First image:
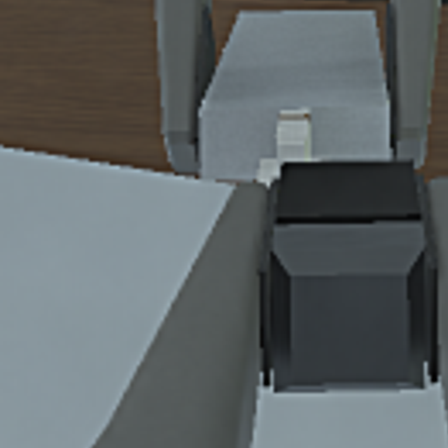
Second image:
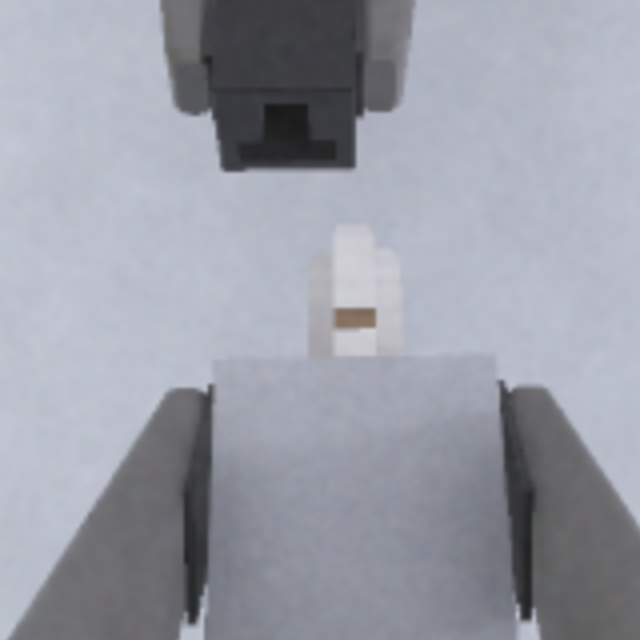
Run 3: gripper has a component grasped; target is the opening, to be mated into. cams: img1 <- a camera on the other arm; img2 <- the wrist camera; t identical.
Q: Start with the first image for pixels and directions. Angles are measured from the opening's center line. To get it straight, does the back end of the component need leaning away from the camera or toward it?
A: Toward the camera
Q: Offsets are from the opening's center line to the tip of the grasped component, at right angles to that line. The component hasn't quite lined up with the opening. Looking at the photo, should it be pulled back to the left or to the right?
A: It should be pulled back to the right.
